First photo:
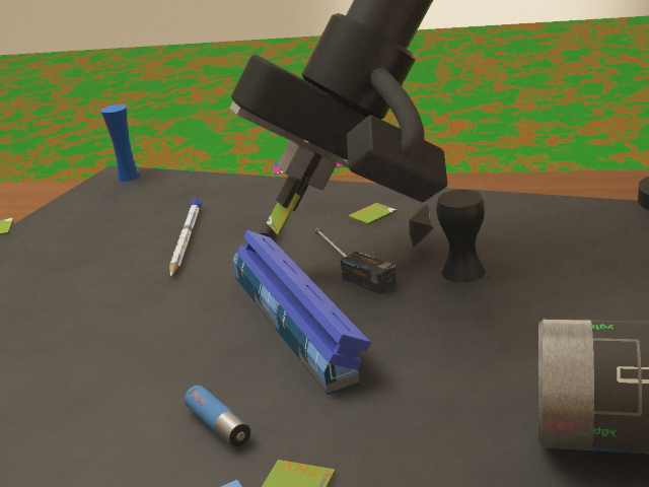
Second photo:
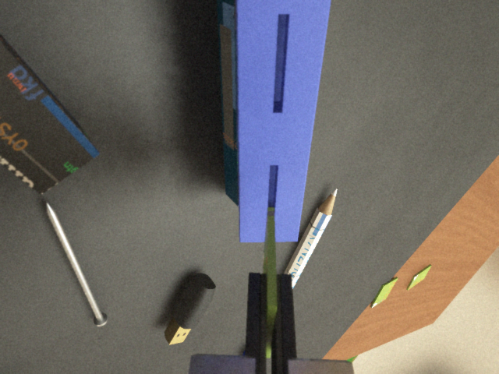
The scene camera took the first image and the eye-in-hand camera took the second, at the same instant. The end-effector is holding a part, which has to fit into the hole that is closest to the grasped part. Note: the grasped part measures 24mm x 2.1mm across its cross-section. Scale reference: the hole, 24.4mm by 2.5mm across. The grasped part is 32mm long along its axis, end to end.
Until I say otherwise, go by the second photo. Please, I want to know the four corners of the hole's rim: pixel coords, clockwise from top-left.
(269, 165), (278, 165), (274, 223), (266, 223)

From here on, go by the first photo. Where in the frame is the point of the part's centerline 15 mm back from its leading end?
(282, 211)

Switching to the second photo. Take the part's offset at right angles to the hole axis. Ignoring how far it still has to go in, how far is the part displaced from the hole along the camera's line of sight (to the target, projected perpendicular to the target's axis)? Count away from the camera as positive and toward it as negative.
+7 mm

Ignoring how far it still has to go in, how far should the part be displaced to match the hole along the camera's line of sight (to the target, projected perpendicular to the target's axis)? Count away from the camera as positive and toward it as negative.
-7 mm

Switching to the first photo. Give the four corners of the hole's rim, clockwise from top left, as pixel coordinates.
(261, 238), (264, 239), (276, 251), (273, 250)

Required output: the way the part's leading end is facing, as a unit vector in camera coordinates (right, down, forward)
[-0.47, 0.87, 0.18]

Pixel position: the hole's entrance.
(269, 244)

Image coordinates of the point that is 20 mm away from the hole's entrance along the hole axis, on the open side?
(280, 219)

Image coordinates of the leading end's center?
(273, 229)

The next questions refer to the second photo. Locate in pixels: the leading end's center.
(268, 235)

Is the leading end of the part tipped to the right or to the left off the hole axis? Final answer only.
Right

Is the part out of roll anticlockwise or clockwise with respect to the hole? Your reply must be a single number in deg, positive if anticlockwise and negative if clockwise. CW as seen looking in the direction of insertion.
-1

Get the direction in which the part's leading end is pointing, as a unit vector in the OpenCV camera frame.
[0.03, -0.64, 0.77]

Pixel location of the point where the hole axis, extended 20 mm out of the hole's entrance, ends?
(277, 245)

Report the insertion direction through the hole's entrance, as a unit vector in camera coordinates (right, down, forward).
[-0.03, -0.66, 0.75]

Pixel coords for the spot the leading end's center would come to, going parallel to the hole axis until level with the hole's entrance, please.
(266, 212)

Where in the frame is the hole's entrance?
(272, 196)

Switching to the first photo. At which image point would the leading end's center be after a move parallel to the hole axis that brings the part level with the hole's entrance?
(267, 241)

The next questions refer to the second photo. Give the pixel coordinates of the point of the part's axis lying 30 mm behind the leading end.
(268, 326)

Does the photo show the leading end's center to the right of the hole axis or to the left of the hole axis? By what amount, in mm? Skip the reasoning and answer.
Left, 2 mm

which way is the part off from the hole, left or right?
left
